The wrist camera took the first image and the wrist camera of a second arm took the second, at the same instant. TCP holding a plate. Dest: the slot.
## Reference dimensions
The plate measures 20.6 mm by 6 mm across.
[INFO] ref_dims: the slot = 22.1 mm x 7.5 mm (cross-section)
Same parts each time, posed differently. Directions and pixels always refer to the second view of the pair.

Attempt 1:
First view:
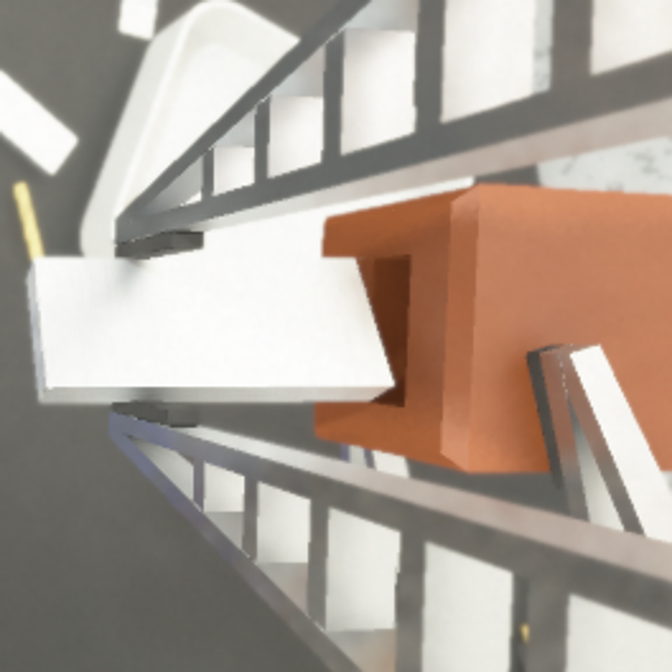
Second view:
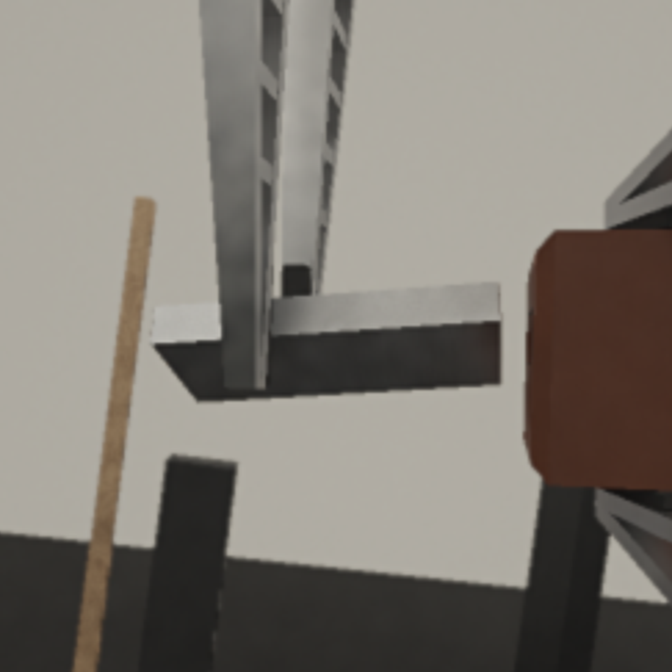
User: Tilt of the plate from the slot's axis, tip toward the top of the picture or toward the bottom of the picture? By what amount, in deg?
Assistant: 5° up

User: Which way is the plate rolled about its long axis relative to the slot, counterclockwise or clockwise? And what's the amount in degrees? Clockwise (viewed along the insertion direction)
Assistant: 27° counterclockwise
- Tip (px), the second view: (500,336)
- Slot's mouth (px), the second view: (529,337)

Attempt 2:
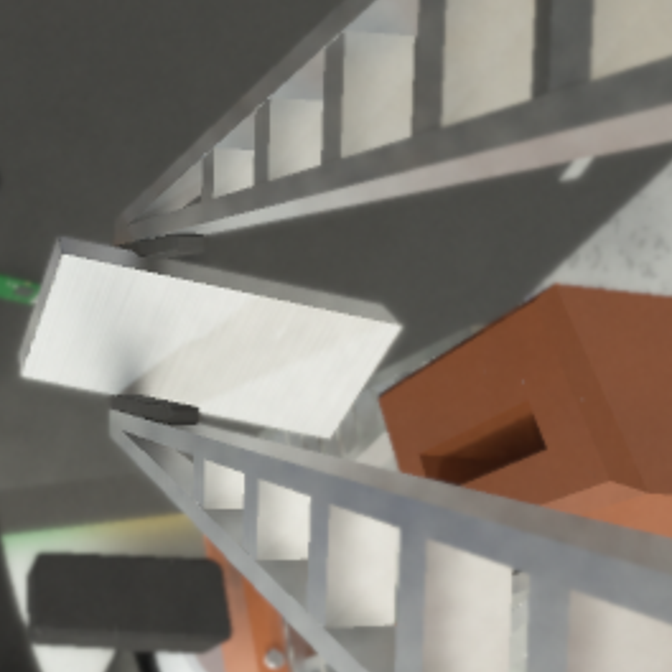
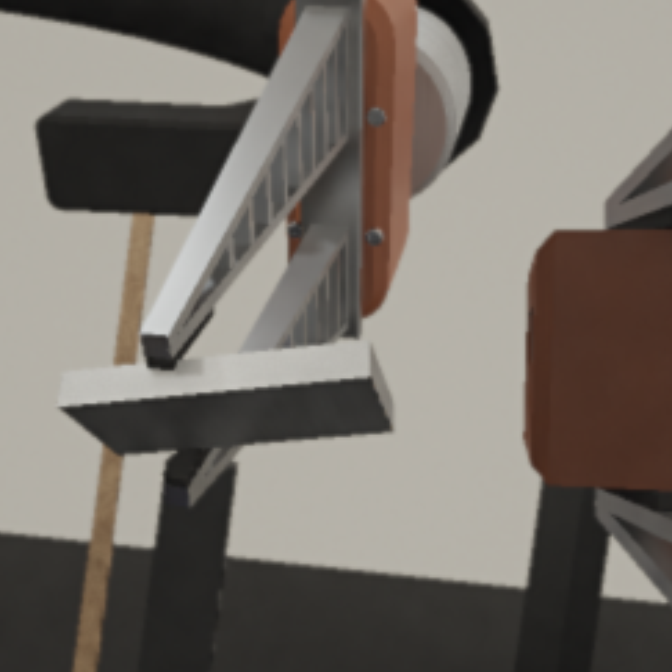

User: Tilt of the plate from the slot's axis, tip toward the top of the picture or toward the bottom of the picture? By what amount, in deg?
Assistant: 7° up

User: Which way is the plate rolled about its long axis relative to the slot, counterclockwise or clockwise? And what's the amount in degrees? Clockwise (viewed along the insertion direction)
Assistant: 28° counterclockwise
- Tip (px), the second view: (383,388)
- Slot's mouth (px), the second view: (529,337)

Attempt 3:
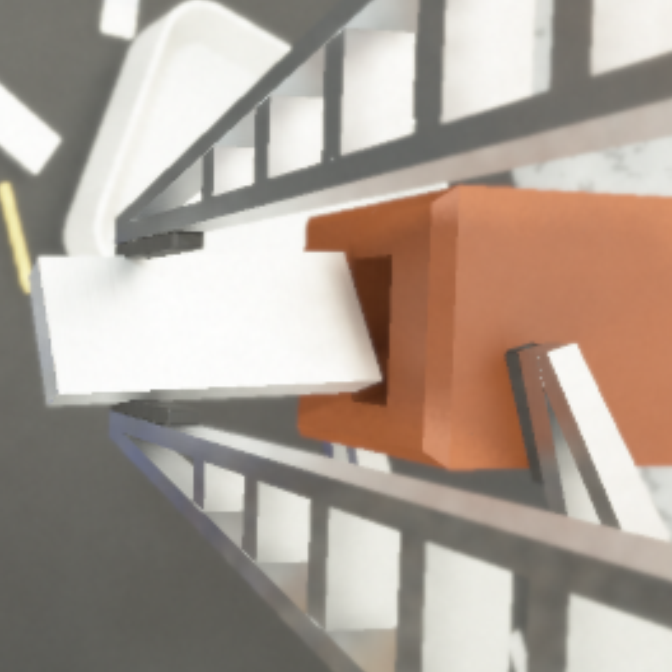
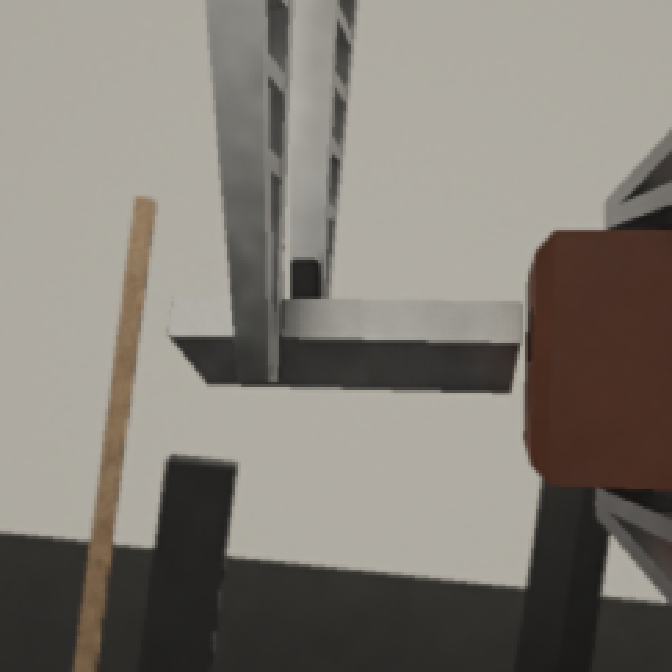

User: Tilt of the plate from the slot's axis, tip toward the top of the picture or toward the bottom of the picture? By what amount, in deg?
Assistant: 0°

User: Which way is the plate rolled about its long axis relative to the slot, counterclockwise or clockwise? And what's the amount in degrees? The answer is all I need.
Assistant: 22° counterclockwise
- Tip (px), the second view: (515,351)
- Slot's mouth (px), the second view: (529,337)

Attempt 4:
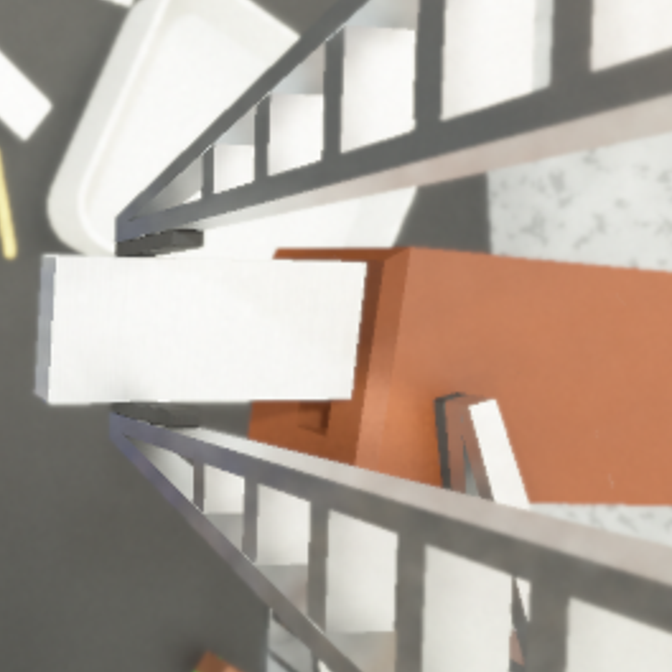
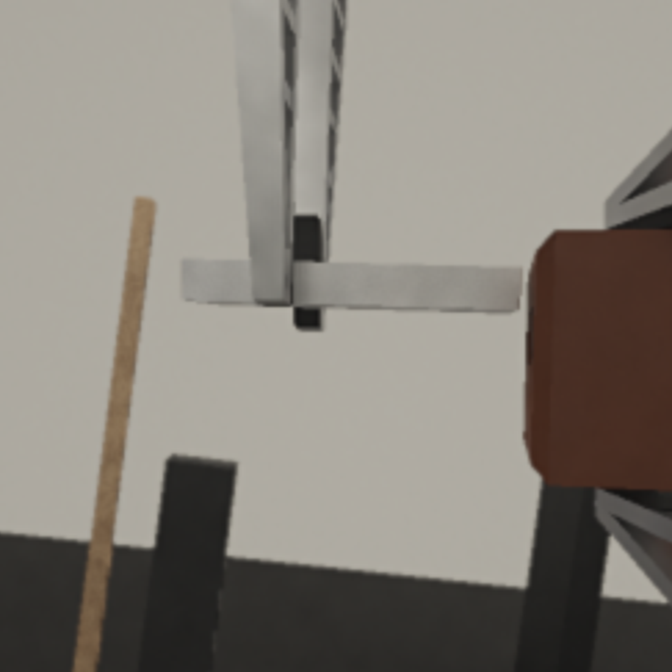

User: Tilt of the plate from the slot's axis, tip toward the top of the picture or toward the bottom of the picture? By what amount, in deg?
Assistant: 1° down

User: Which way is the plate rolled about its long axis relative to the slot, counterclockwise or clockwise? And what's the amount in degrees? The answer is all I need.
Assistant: 1° clockwise
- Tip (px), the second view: (515,292)
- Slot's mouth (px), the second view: (529,337)

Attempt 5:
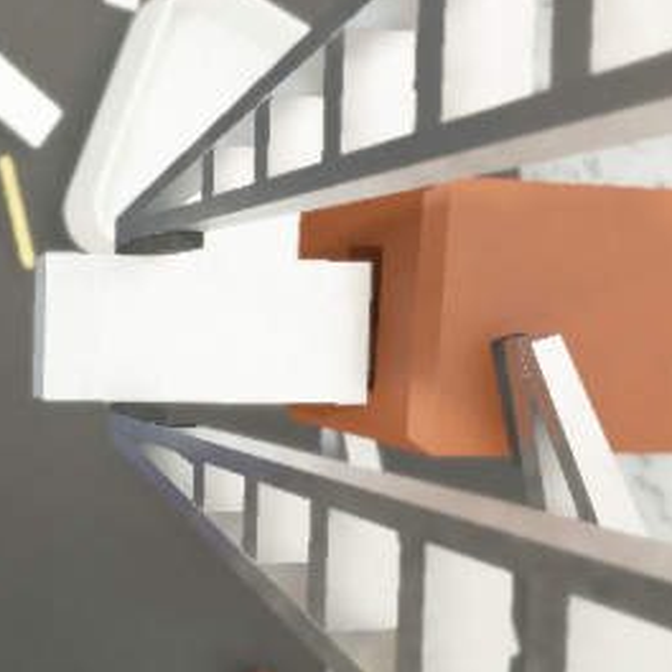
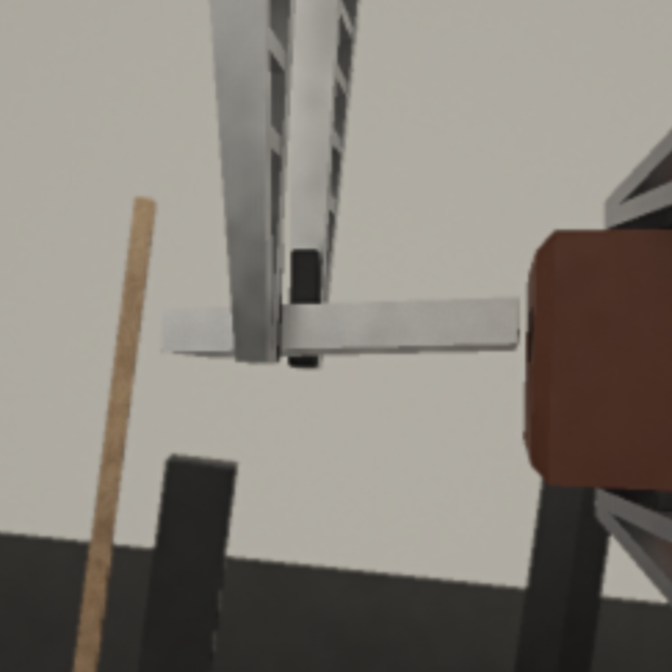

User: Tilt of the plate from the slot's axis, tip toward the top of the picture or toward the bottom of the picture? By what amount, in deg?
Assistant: 3° up

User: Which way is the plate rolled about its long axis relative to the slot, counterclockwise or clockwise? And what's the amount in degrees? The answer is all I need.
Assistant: 2° counterclockwise
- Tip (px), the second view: (517,326)
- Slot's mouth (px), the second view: (529,337)

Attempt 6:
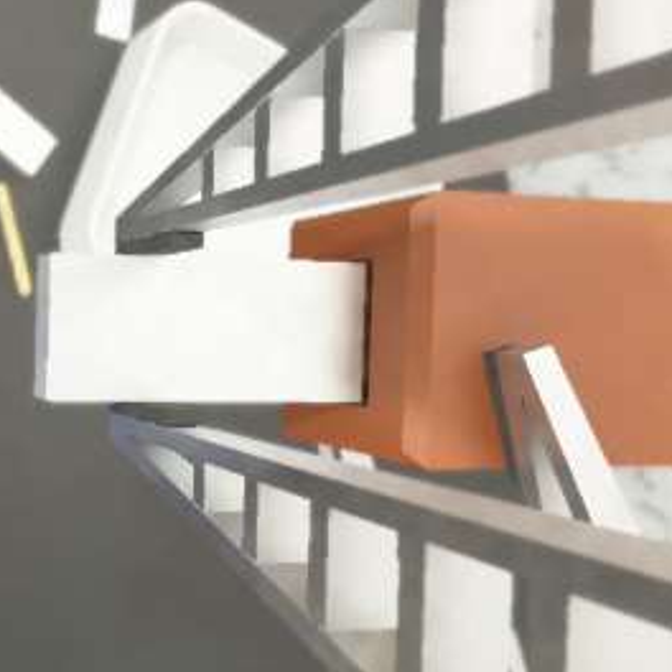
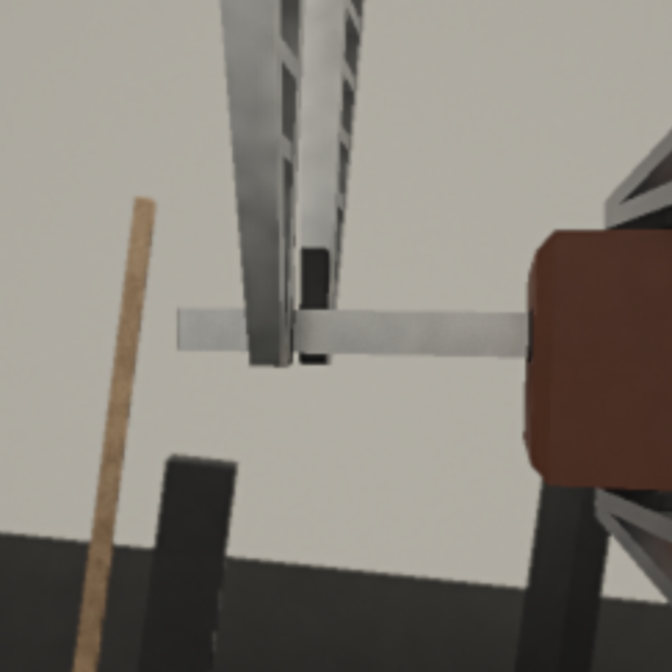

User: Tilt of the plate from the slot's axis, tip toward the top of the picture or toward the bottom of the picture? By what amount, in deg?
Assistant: 0°

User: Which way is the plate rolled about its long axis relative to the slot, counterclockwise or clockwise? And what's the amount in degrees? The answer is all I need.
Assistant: 0°
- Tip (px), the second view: (526,337)
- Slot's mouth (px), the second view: (529,337)
